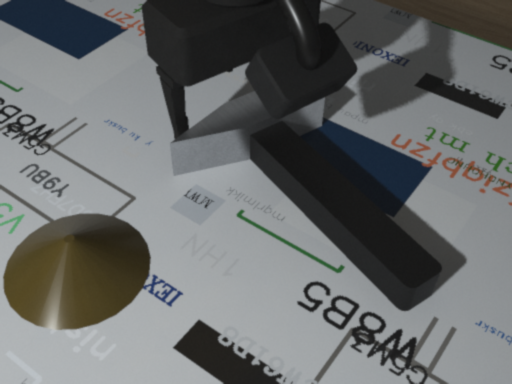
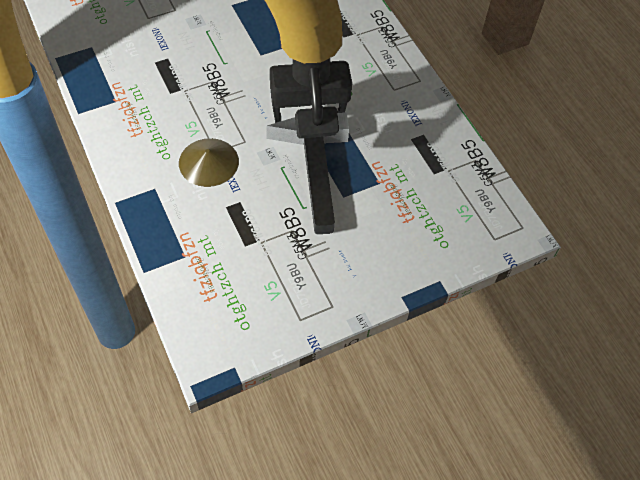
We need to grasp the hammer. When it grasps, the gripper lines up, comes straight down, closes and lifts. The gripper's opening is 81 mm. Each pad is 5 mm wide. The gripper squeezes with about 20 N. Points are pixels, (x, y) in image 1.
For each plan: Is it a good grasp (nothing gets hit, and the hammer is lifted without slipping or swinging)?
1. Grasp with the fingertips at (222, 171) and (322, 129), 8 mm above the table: Yes.
